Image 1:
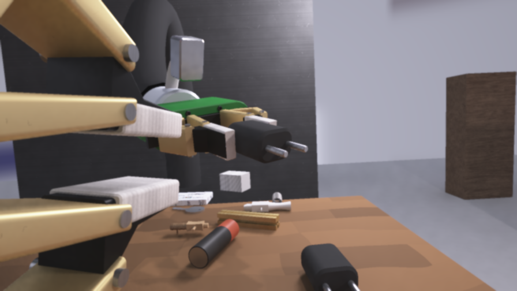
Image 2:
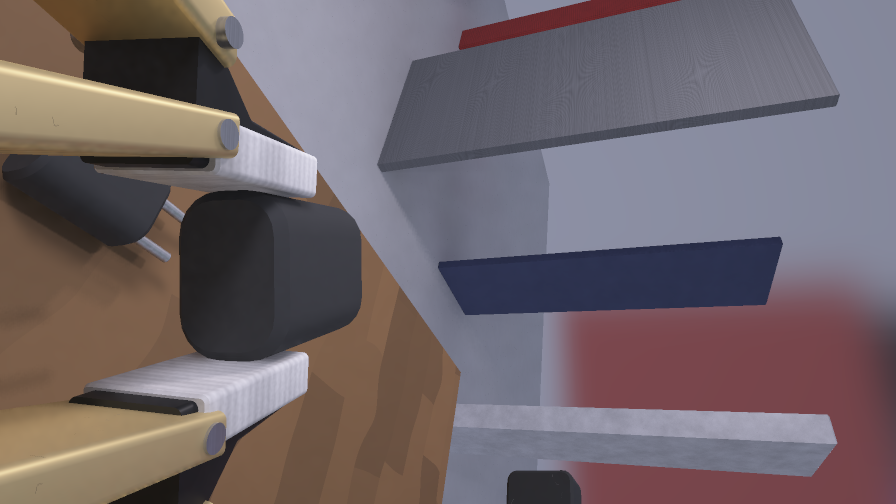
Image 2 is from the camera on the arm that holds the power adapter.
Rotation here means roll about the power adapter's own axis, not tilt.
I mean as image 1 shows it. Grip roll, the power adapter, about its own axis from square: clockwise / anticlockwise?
clockwise

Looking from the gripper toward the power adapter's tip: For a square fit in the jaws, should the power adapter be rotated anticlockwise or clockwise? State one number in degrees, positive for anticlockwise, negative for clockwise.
-3

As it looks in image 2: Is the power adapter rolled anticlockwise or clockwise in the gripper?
anticlockwise
